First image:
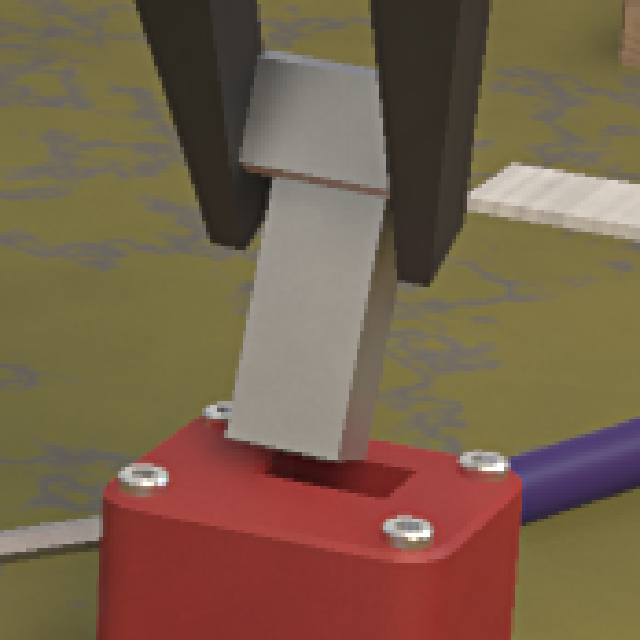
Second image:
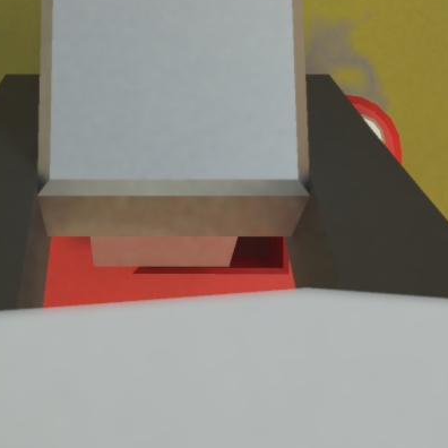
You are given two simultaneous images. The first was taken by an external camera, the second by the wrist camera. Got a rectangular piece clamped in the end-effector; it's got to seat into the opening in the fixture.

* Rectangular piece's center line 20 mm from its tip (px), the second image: (164, 168)
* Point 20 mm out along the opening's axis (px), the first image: (347, 319)
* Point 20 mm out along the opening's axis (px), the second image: (217, 220)
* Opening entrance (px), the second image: (210, 213)
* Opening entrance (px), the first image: (338, 469)

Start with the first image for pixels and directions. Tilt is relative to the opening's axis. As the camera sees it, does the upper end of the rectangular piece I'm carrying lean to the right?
Yes

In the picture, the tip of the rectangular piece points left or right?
left
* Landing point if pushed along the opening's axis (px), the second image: (161, 218)
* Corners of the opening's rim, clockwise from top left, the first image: (258, 472), (295, 442), (417, 466), (382, 496)

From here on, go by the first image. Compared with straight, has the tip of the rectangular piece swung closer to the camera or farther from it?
closer
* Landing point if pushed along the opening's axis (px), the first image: (295, 462)

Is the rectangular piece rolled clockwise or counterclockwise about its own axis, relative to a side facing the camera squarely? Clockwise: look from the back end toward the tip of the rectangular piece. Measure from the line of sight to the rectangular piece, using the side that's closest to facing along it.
Clockwise
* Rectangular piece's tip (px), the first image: (296, 448)
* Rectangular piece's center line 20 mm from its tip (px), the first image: (324, 293)
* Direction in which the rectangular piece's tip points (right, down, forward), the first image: [-0.18, 0.98, 0.04]

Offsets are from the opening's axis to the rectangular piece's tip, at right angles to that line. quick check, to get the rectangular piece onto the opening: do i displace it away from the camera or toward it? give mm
toward the camera, 1.5 mm
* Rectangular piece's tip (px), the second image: (161, 218)

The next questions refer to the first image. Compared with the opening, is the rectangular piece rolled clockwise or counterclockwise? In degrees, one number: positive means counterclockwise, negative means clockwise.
0
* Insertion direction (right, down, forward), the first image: [-0.04, 0.95, 0.30]
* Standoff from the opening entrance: 1.9 mm
